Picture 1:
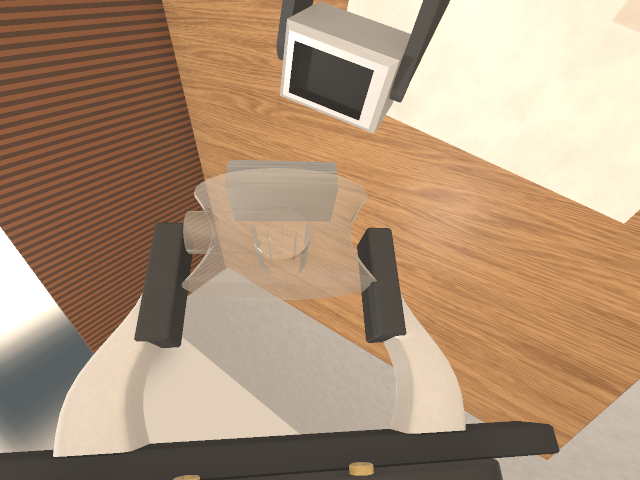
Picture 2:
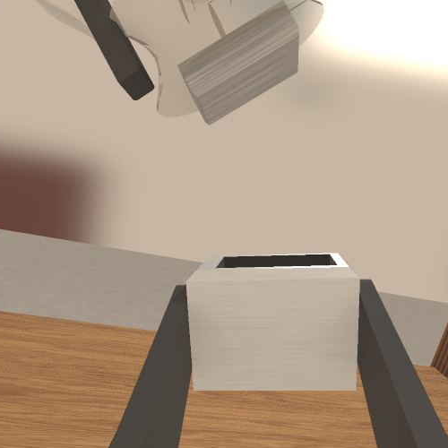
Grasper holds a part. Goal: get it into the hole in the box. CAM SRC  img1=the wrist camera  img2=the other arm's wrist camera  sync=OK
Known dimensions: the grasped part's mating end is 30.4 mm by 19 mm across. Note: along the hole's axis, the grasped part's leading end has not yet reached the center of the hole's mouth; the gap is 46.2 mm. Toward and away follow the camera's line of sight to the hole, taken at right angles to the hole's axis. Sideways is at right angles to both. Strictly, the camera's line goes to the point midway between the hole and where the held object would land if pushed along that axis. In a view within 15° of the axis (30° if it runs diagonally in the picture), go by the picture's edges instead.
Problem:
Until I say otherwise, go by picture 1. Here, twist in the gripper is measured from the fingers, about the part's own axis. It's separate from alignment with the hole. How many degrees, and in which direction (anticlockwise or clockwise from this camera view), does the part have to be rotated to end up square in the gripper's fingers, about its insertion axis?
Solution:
2.7°, clockwise
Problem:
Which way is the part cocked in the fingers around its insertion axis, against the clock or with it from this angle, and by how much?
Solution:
Against the clock, 2.7°
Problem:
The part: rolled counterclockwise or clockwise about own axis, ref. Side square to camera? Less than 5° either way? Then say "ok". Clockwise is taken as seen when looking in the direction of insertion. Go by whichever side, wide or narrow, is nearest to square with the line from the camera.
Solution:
ok
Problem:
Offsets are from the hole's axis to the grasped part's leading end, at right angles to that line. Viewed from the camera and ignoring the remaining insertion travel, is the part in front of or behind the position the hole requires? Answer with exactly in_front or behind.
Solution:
behind
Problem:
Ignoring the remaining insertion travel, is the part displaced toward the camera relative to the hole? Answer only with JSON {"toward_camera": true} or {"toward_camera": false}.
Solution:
{"toward_camera": false}
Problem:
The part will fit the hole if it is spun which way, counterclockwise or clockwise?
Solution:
clockwise
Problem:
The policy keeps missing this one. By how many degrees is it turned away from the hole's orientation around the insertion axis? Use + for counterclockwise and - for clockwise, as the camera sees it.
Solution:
2.7°
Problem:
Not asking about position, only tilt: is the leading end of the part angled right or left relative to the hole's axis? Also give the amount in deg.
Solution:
31.5° left
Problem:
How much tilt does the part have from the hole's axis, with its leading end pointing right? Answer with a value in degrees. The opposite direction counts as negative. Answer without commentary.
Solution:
-31.5
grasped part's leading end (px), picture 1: (283,179)
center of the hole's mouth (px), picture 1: (328,82)
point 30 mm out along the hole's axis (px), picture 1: (292,116)
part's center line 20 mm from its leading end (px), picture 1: (282,238)
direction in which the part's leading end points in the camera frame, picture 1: [-0.04, -0.91, 0.42]
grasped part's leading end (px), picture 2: (250,84)
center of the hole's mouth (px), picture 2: (276,260)
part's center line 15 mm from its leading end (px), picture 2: (224,36)
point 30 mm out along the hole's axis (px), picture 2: (274,143)
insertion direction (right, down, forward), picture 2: [0.04, 0.96, 0.28]
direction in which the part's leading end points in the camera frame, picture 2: [0.47, 0.88, -0.04]
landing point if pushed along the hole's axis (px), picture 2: (255,255)
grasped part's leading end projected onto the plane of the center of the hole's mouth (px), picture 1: (336,115)
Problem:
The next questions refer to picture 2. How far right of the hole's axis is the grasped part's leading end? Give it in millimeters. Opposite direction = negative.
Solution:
-6
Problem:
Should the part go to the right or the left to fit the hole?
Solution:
It should go to the right.
